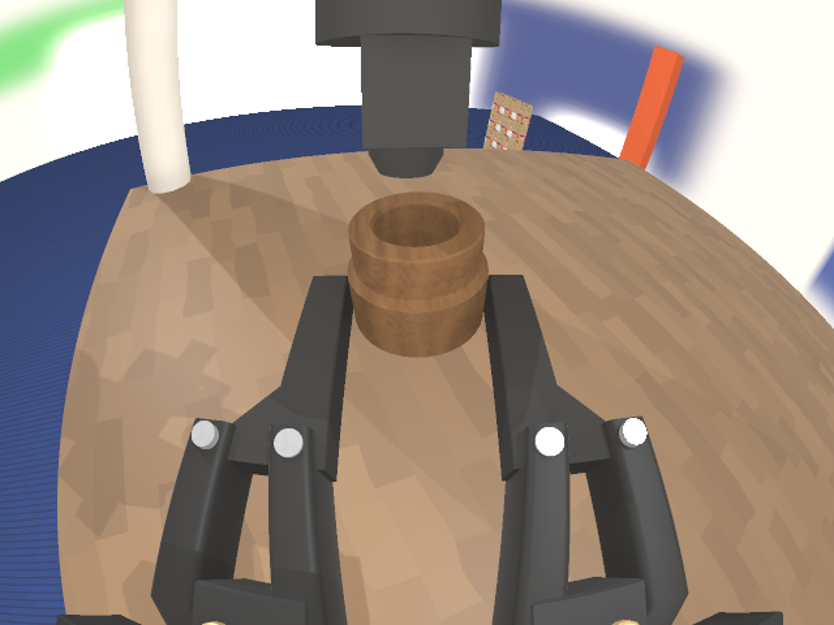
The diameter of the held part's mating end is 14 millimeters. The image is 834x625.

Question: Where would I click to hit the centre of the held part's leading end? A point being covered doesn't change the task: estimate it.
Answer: [405, 170]

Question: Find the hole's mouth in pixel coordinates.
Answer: [416, 220]

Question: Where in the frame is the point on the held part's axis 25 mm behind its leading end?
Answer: [407, 39]

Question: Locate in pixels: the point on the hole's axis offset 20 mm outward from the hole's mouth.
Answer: [412, 116]

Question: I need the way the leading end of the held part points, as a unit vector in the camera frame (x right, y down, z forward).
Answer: [-0.02, 0.80, 0.60]

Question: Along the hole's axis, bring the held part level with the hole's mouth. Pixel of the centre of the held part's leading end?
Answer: [407, 205]

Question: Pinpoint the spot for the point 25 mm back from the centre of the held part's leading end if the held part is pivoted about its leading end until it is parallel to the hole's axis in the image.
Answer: [400, 39]

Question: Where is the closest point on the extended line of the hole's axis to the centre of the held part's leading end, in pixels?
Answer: [415, 184]

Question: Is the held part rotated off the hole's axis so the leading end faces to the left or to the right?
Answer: left

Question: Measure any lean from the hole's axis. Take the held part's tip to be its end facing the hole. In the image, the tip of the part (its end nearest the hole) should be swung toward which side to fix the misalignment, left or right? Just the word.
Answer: right

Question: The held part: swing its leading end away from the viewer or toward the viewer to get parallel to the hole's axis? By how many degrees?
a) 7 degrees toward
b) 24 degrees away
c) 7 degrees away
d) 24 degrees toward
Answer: c

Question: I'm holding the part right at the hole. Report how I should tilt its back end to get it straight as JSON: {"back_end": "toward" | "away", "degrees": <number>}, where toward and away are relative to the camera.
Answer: {"back_end": "toward", "degrees": 7}

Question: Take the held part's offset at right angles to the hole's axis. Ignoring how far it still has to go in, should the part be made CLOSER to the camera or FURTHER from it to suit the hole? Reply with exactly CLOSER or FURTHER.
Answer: CLOSER

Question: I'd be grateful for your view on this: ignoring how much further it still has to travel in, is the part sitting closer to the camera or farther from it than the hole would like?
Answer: farther
